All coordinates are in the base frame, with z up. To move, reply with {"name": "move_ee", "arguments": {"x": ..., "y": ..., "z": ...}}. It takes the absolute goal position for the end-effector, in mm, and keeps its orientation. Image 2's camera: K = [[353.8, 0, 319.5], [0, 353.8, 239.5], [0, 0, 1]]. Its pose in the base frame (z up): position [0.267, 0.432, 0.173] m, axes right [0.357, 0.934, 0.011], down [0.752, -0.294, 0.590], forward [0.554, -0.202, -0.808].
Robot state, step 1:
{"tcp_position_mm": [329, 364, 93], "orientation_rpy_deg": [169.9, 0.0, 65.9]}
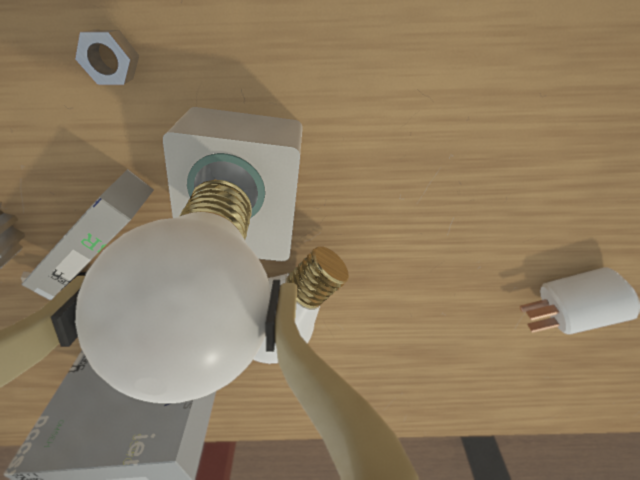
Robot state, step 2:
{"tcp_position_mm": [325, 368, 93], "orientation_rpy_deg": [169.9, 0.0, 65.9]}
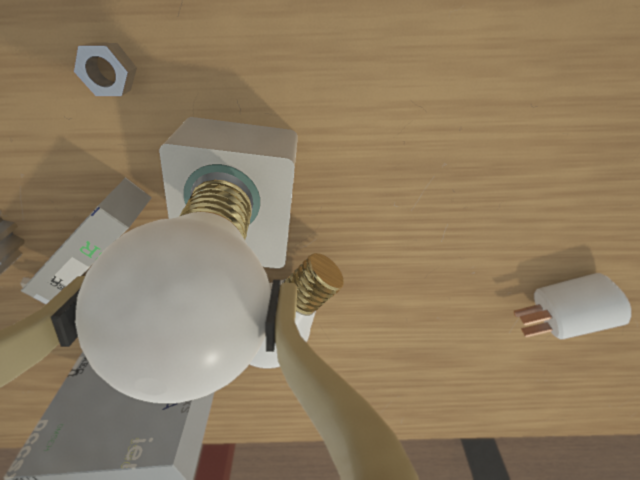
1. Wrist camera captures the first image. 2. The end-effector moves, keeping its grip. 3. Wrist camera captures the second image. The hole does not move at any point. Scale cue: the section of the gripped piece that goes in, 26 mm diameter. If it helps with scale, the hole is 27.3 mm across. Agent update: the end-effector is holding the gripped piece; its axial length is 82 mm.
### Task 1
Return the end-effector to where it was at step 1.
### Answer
{"name": "move_ee", "arguments": {"x": 329, "y": 364, "z": 93}}
